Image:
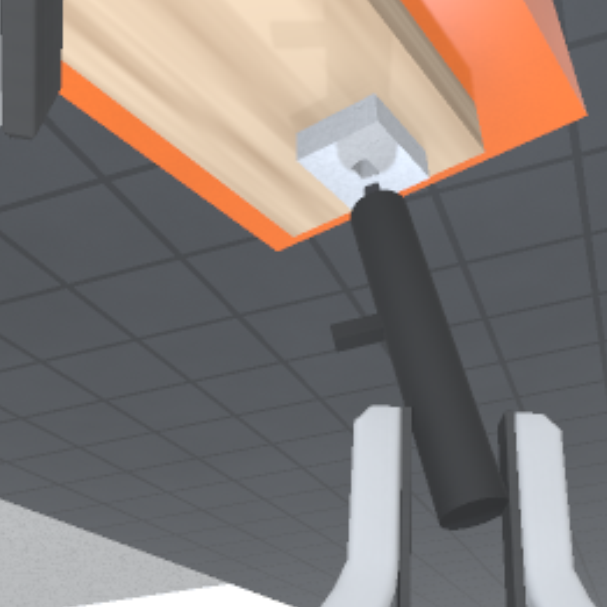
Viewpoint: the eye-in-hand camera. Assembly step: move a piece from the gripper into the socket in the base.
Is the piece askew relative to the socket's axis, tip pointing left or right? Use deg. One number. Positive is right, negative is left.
-9.4
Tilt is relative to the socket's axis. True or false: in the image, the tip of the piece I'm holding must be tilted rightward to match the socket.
True
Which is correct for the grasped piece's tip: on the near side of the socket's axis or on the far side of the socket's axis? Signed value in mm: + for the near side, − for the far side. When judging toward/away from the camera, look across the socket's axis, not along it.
-1.4
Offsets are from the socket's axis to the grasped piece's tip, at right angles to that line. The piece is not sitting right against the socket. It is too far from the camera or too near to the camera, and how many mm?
Too far from the camera, by 1.4 mm.
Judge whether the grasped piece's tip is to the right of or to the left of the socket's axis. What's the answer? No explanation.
right
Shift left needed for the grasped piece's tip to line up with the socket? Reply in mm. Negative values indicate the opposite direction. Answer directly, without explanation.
0.7
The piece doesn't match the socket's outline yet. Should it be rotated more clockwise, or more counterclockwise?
It should be rotated more counterclockwise.
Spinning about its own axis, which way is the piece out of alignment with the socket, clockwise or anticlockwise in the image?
It's out clockwise.
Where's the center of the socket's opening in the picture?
(364, 169)
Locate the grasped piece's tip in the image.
(371, 191)
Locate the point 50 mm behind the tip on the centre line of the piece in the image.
(474, 511)
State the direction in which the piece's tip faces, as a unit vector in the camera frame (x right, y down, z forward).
[-0.23, -0.81, 0.54]
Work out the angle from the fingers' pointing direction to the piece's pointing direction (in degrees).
16.2°
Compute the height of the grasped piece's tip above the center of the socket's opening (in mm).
3.2 mm
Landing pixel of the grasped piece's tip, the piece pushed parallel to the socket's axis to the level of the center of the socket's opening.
(369, 175)
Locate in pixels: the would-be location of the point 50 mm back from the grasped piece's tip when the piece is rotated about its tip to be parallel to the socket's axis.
(404, 527)
